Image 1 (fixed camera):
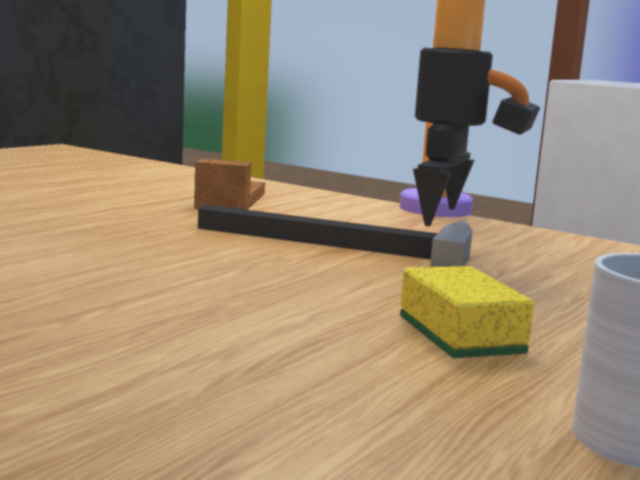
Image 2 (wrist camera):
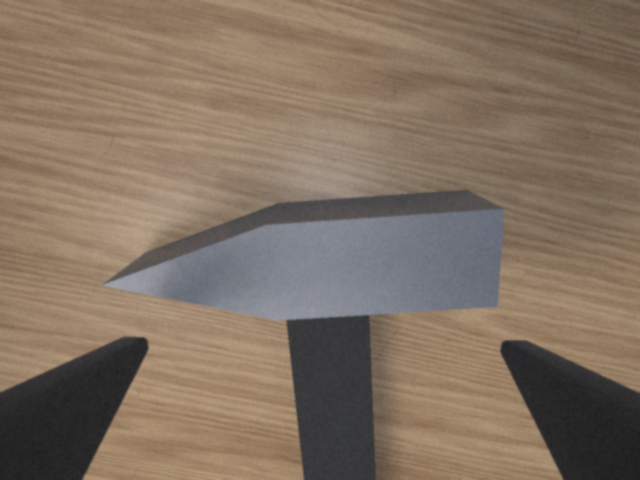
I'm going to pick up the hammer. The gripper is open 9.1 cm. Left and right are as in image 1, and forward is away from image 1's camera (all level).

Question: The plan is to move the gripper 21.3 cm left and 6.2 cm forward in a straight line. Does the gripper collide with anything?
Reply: No.
